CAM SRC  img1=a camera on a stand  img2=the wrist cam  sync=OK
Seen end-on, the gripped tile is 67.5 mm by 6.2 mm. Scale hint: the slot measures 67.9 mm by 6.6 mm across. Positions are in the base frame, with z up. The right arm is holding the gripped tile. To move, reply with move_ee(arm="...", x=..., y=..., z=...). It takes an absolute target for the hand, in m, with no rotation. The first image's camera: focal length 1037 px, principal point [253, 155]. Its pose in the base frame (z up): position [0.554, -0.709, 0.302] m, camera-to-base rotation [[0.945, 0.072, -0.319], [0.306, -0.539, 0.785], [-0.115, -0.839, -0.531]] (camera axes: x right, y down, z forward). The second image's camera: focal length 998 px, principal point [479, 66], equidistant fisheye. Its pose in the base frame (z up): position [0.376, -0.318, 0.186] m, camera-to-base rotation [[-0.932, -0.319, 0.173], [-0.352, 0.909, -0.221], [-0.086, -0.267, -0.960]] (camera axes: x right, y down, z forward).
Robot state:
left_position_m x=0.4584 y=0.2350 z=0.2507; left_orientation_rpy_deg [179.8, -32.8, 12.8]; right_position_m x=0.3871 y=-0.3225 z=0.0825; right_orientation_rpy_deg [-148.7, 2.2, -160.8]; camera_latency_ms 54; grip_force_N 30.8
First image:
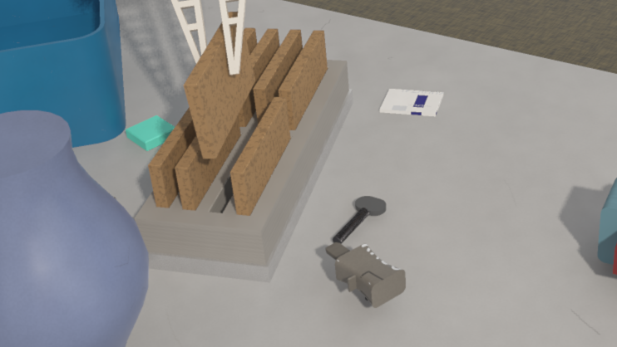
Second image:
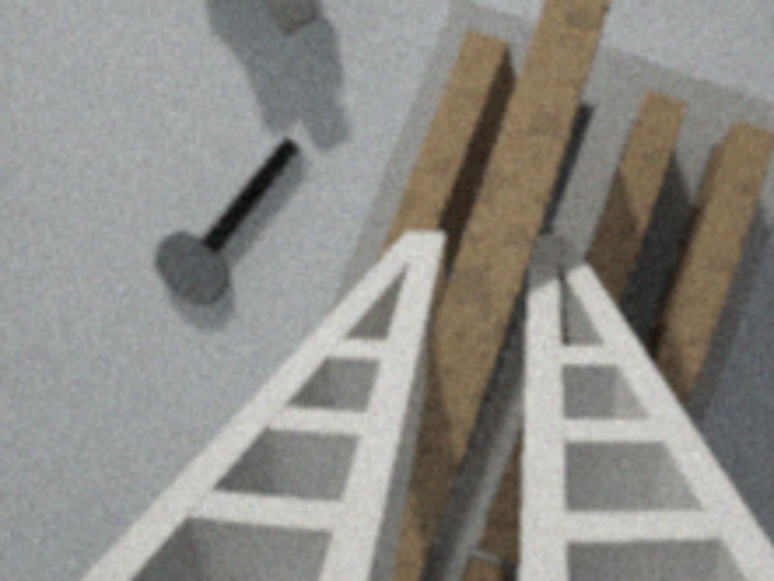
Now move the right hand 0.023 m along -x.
move_ee(arm="right", x=0.3641, y=-0.3225, z=0.0825)

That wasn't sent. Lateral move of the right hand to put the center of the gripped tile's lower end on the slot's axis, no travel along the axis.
move_ee(arm="right", x=0.3872, y=-0.3225, z=0.0825)
